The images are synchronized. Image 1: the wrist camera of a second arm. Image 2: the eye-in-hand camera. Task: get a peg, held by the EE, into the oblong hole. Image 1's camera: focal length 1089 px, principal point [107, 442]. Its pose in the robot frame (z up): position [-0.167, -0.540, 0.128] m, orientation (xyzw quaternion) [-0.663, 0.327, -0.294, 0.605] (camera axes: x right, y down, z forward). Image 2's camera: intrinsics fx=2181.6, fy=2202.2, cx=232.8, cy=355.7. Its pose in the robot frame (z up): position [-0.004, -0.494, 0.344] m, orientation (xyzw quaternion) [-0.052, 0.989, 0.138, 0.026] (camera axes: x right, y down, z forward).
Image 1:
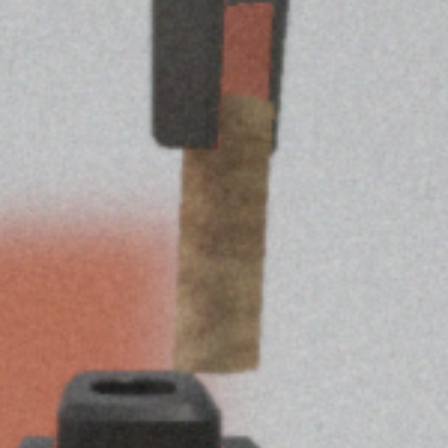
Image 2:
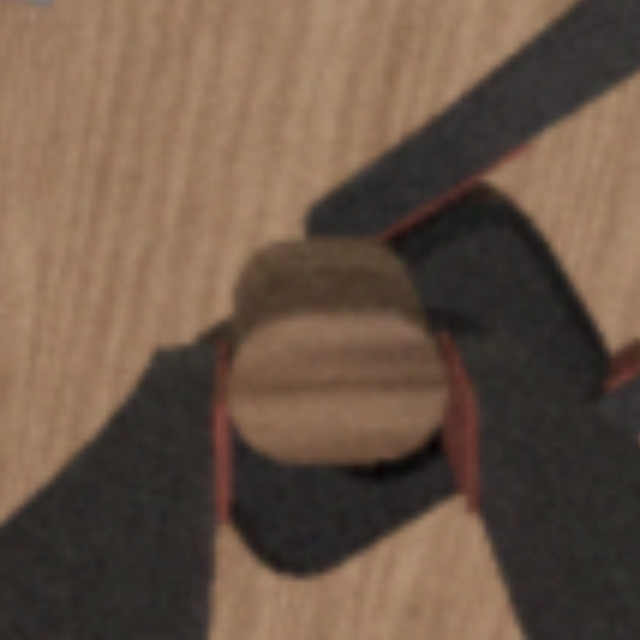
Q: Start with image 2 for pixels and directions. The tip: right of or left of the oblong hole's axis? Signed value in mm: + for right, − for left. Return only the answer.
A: -9
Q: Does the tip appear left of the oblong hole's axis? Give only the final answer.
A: Yes
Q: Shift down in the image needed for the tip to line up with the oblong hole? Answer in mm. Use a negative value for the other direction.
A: 11
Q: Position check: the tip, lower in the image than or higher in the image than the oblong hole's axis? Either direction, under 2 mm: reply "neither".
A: Higher
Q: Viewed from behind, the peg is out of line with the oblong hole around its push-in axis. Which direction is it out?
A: Clockwise
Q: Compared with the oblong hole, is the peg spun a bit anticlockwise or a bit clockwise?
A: clockwise
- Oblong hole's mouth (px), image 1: [134, 386]
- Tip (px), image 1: [216, 368]
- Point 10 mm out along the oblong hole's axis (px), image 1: [134, 328]
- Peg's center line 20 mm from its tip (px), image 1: [221, 252]
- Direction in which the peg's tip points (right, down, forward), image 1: [-0.03, 0.98, 0.18]
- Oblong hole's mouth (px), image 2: [404, 396]
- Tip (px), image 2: [322, 297]
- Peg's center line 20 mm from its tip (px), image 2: [328, 333]
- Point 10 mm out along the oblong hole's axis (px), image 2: [414, 419]
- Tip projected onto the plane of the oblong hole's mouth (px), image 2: [320, 292]
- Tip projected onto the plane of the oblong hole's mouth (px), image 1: [216, 384]
